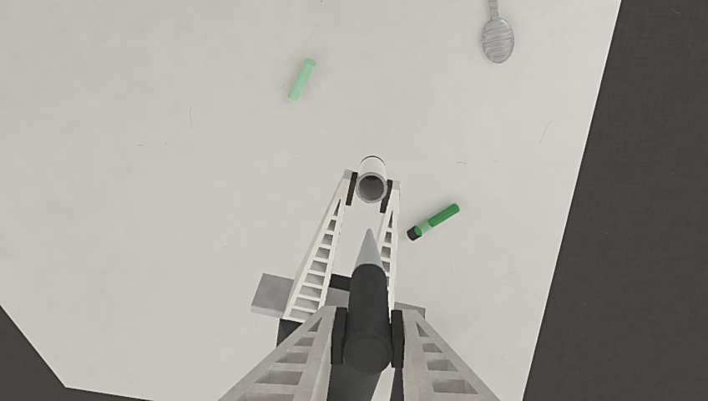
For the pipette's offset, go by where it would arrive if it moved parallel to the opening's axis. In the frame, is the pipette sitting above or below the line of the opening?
Below

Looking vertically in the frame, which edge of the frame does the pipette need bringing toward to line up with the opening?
The top edge

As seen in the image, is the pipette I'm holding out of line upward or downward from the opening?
downward
